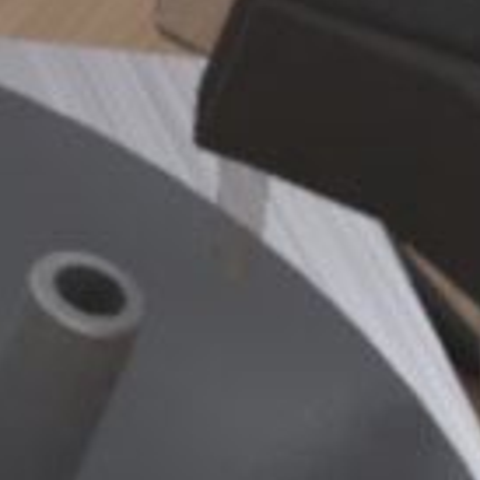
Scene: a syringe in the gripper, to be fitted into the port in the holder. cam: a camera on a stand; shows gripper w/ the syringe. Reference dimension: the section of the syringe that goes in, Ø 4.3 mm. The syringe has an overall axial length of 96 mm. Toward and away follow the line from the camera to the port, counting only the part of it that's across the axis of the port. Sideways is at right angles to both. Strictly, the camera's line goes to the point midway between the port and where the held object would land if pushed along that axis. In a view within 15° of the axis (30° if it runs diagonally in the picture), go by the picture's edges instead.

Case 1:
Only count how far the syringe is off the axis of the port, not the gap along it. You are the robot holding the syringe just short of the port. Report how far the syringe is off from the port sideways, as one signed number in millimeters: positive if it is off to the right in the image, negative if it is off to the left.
+9 mm

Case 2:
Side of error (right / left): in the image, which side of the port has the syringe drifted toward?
Right

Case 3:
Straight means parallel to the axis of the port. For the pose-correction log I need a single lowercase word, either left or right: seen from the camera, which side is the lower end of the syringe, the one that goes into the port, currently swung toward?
right

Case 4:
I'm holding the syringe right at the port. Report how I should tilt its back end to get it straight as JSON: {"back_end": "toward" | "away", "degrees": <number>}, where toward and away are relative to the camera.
{"back_end": "toward", "degrees": 14}

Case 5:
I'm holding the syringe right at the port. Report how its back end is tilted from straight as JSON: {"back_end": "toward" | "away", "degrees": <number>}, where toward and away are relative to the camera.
{"back_end": "away", "degrees": 14}

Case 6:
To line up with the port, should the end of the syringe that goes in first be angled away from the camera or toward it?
away
